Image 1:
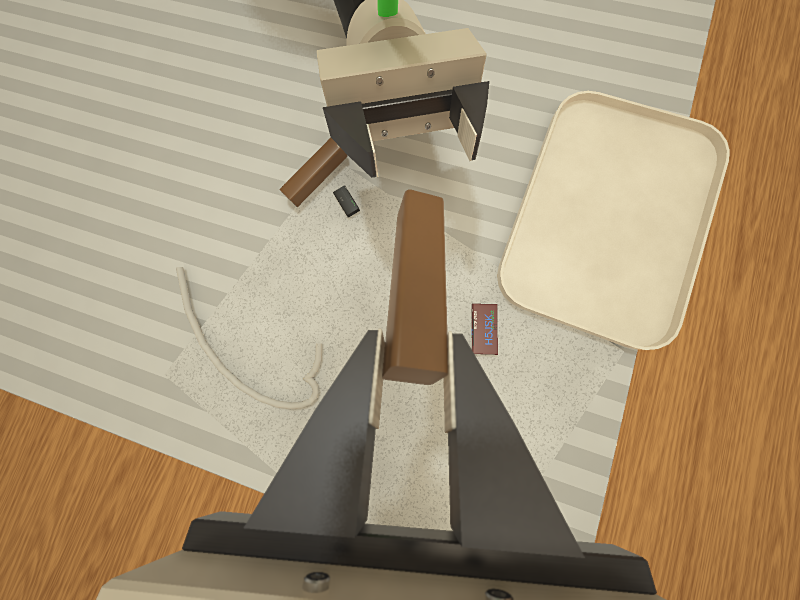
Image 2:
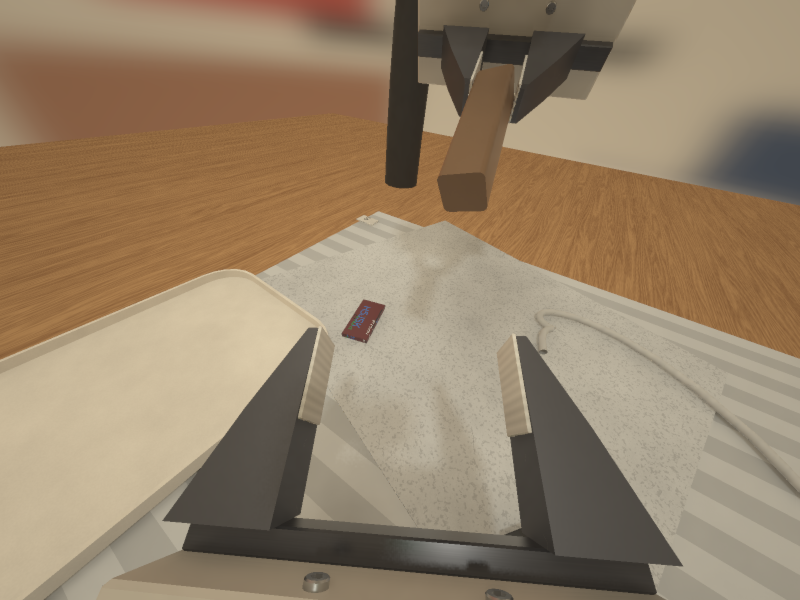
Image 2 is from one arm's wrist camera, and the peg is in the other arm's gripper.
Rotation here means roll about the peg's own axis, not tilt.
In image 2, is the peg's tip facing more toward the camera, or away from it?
Toward

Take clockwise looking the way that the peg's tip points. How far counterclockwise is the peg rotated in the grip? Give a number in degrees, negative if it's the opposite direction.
-16.0

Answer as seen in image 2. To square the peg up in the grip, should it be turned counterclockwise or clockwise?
Clockwise

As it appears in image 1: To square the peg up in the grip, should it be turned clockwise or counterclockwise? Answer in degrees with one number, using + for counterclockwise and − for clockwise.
+16.0
